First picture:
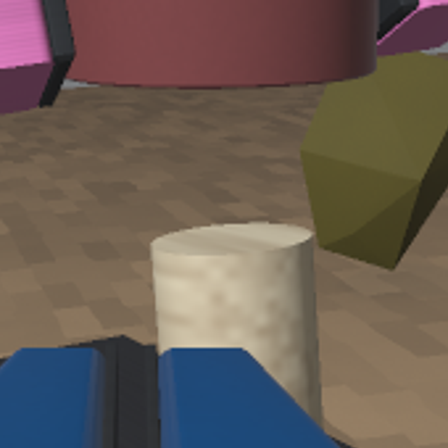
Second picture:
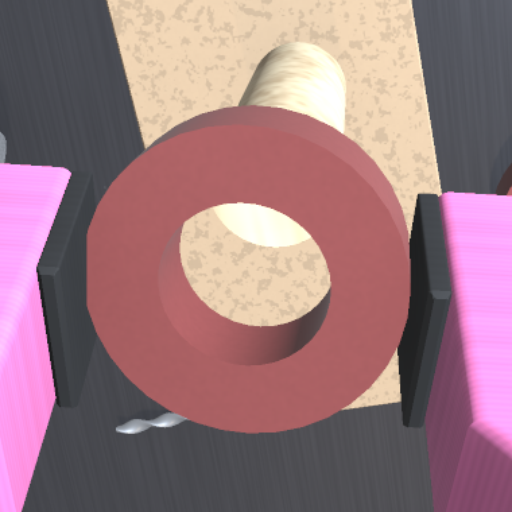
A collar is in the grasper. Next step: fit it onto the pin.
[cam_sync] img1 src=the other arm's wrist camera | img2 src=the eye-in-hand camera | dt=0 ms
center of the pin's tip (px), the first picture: (231, 238)
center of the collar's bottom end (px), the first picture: (215, 71)
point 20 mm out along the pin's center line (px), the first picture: (217, 39)
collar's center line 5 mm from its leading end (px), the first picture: (215, 21)
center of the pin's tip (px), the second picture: (273, 185)
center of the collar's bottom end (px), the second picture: (258, 253)
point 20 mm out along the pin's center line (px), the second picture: (256, 250)
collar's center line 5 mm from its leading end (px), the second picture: (250, 270)
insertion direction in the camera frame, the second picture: [0.05, -0.32, 0.95]
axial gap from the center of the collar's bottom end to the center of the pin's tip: 17 mm
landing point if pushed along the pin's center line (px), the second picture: (272, 198)
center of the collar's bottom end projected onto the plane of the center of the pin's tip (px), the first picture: (227, 235)
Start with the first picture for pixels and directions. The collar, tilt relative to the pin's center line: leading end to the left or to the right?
left
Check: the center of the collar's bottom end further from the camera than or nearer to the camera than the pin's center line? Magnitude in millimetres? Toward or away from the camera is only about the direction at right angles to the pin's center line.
further, 2 mm
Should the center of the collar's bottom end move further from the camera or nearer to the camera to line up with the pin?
nearer
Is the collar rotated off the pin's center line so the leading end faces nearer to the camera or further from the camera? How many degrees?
further, 2°
